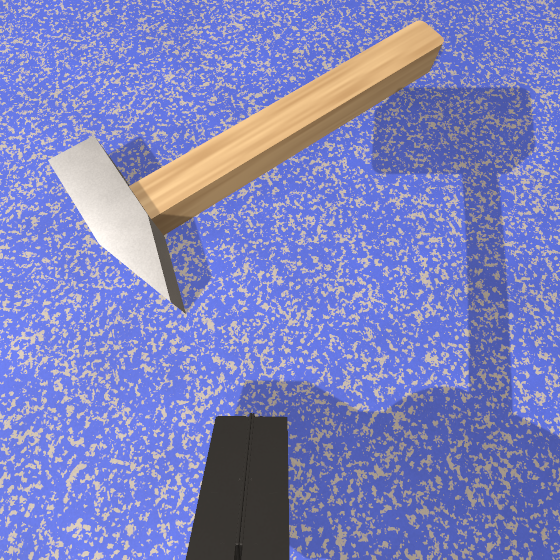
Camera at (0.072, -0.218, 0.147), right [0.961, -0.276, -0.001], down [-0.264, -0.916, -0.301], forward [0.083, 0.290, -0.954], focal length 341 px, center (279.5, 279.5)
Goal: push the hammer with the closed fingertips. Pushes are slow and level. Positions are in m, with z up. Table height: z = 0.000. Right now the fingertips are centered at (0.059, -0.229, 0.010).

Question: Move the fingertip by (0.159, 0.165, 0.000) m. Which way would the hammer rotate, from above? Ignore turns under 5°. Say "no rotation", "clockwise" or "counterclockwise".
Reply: no rotation
